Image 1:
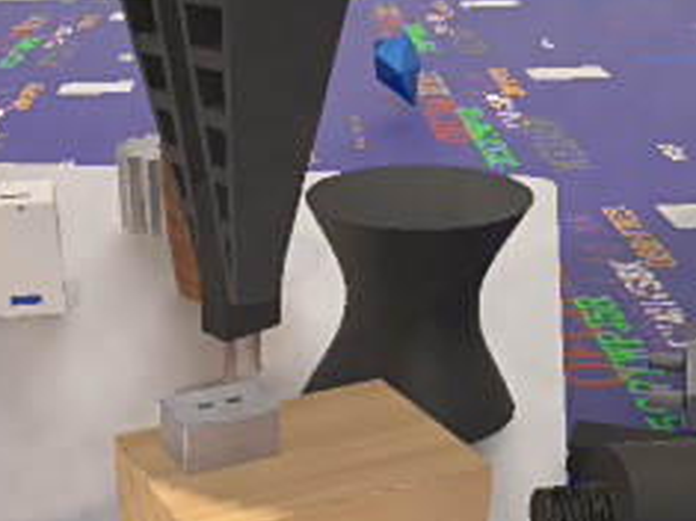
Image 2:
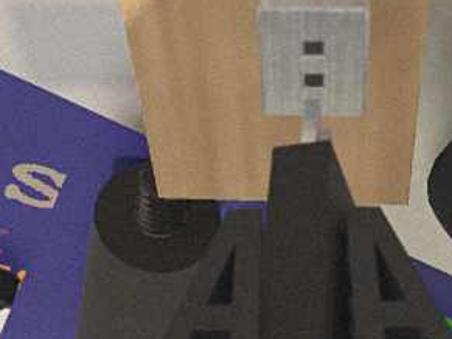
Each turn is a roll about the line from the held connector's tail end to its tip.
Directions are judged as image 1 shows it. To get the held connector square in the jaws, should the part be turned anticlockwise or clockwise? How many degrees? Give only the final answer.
14° clockwise
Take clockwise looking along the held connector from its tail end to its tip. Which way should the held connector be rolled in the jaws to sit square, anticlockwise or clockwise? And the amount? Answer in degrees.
14° clockwise
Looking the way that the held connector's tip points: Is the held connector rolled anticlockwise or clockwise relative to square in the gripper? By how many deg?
14° anticlockwise
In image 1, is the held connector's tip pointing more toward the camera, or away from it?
Away
